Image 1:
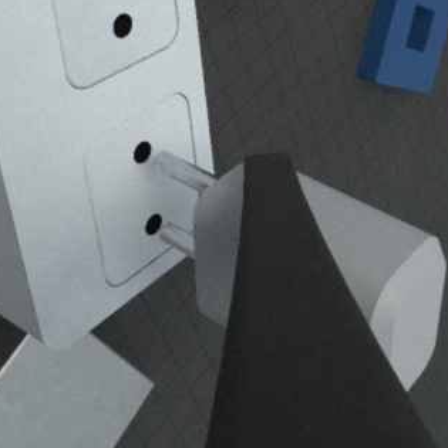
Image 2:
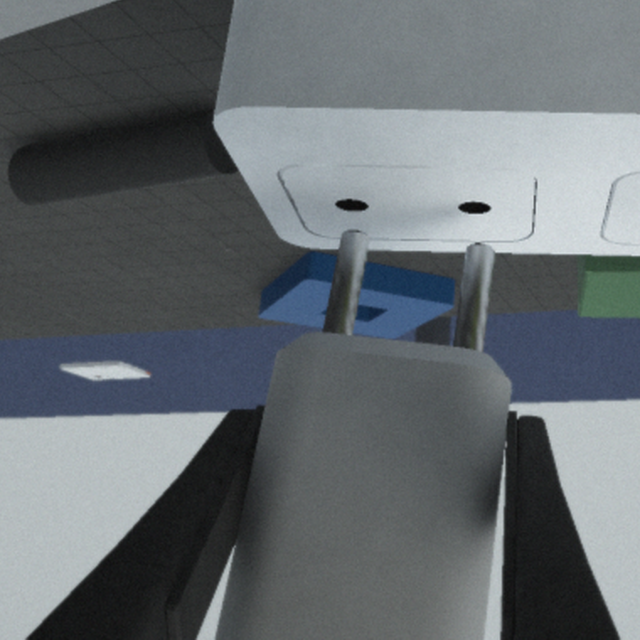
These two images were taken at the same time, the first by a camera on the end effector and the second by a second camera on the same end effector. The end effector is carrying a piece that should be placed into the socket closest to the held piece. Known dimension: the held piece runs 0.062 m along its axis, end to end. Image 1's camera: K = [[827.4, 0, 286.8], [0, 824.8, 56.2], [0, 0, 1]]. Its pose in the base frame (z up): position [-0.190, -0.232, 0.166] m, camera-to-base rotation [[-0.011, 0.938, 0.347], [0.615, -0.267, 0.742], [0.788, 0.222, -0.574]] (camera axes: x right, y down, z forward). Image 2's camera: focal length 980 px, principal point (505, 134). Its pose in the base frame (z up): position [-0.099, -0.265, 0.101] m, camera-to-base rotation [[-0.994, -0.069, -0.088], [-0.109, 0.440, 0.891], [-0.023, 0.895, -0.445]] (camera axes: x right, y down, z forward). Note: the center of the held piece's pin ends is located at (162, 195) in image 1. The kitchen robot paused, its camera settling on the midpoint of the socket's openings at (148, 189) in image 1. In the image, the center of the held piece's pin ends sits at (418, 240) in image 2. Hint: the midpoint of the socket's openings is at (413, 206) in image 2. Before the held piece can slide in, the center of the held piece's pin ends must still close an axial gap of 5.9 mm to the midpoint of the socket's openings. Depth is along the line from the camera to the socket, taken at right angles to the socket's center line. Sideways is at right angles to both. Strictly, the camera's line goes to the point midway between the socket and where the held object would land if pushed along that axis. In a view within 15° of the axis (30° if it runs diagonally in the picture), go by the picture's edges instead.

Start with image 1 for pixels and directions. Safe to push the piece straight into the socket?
Not yet. Tilt the piece's back end 3° up in the image and 4° towards the camera, pivoting on its tip. Shift the piece 1.8 mm away from the camera. Then guide it straight in.
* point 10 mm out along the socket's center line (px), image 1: (180, 204)
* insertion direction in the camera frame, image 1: [-0.79, -0.22, 0.57]
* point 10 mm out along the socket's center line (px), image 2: (408, 268)
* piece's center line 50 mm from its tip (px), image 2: (359, 605)
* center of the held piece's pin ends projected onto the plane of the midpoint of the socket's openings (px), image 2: (420, 203)
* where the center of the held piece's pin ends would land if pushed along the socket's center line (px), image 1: (143, 187)
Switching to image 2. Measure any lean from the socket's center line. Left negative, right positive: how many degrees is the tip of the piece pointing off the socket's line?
5°
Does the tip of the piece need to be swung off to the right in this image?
No.
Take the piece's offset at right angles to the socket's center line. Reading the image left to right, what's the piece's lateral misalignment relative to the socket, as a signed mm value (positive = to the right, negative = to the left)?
+1.1 mm
